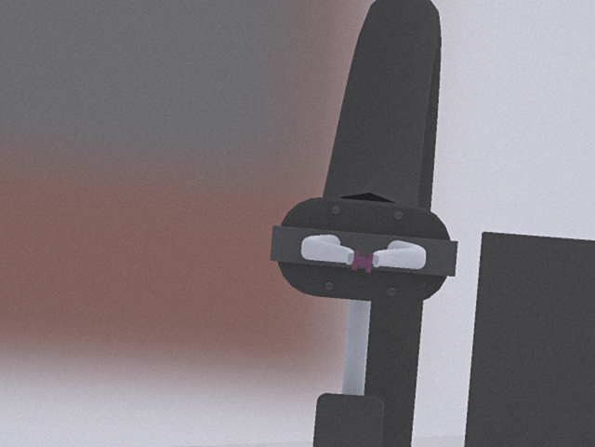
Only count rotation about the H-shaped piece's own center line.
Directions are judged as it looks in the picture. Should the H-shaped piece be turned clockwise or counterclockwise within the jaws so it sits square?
Counterclockwise
